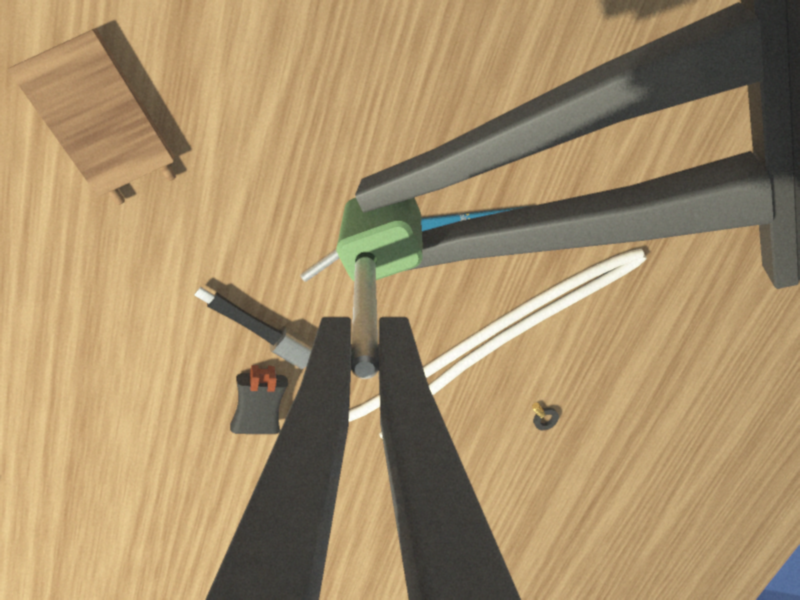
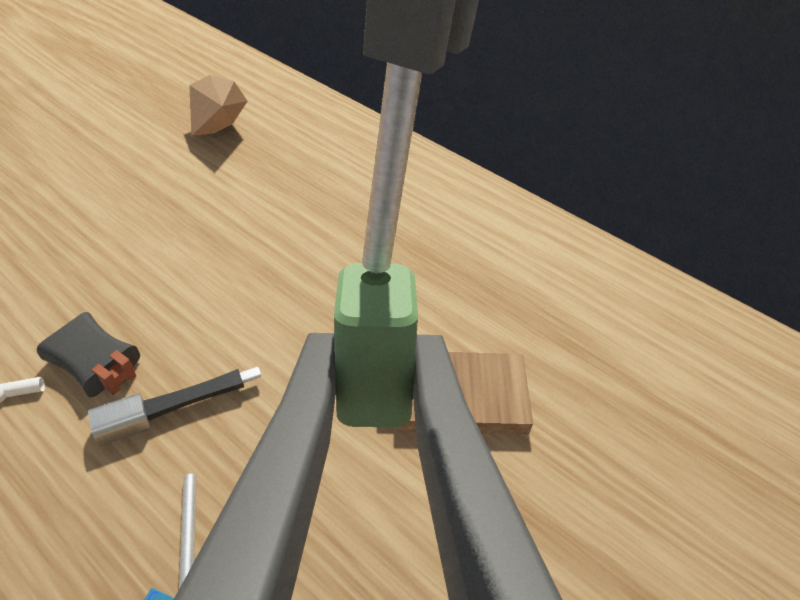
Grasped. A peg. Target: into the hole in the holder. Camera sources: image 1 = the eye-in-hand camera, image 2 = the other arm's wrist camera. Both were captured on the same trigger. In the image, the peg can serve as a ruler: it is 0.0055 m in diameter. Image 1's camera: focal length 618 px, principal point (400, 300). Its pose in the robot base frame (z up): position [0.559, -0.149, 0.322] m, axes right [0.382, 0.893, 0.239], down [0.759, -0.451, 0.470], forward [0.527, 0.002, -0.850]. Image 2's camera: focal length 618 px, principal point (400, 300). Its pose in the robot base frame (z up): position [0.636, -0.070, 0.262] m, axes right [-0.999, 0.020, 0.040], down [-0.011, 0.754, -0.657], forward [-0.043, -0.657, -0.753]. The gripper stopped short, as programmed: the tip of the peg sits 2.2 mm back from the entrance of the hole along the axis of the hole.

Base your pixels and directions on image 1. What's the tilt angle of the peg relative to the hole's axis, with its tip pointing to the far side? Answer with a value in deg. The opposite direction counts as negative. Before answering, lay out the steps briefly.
Tip at (365, 265)
30 mm back along its center line: (365, 320)
If it were straight, that would be at (357, 335)
The difference has a component of 15.2 px to the near side
At about 3.54 px/mm, that's 15.2 / 3.54 = 4.3 mm
Its back end leans asin(4.3 / 30) = 8° that way, so its tip points to the far side
Answer: +8

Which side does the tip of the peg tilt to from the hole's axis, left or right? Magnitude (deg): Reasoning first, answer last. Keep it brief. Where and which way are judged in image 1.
Tip at (365, 265)
30 mm back along its center line: (365, 320)
If it were straight, that would be at (357, 335)
The difference has a component of 6.1 px right
At about 4.48 px/mm, that's 6.1 / 4.48 = 1.4 mm
Its back end leans asin(1.4 / 30) = 3° that way, so its tip points left
Answer: Left, 3°
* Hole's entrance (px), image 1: (366, 260)
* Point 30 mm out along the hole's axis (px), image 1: (358, 329)
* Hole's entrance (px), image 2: (375, 277)
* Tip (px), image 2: (375, 267)
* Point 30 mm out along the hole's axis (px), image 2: (378, 122)
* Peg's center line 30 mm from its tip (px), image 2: (397, 117)
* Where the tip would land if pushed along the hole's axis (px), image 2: (375, 277)
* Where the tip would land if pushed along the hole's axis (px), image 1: (365, 261)

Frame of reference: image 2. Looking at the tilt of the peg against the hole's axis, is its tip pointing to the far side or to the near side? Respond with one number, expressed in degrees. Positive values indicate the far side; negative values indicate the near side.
+6
